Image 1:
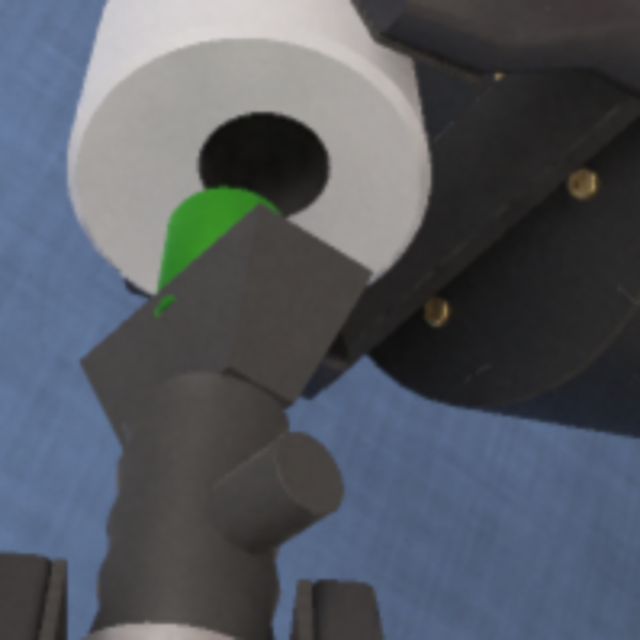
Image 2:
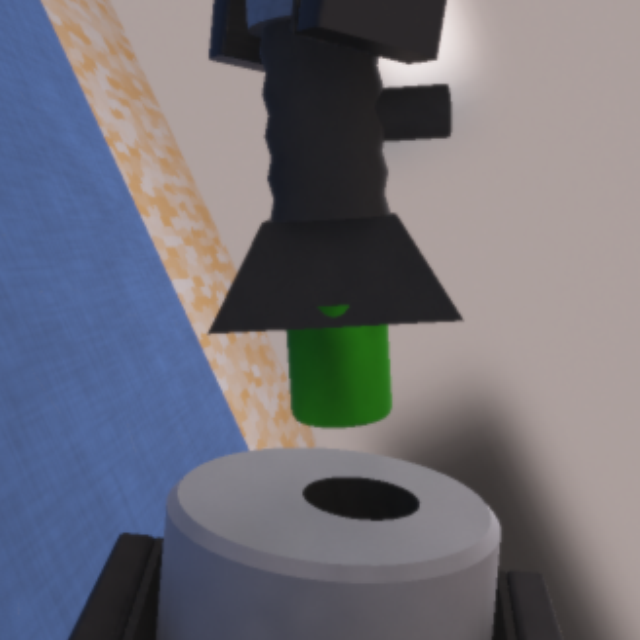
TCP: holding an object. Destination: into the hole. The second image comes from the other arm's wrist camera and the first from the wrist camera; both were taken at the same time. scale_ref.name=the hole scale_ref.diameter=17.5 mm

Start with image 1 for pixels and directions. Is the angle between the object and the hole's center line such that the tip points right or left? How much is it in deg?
right, 2°
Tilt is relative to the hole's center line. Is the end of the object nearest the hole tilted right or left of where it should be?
right
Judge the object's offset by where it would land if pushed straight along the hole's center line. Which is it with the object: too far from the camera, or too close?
Too far from the camera, 1.7 mm.
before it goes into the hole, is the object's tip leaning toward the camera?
yes
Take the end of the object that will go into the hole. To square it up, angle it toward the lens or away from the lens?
Away from the lens
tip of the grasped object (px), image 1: (228, 230)
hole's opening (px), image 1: (263, 167)
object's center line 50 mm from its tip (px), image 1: (186, 601)
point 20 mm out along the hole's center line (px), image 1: (261, 262)
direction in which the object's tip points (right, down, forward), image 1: [0.12, -0.62, 0.78]
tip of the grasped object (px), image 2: (342, 412)
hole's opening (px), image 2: (361, 497)
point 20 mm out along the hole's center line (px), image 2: (372, 363)
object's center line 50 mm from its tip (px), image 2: (322, 82)
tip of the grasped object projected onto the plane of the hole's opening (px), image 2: (335, 489)
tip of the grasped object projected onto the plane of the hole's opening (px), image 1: (232, 177)
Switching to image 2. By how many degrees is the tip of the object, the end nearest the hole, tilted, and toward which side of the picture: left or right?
8° to the right
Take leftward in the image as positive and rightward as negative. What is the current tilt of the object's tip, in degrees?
-8°
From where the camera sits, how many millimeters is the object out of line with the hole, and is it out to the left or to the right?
3.9 mm, to the left
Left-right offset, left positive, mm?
3.9 mm
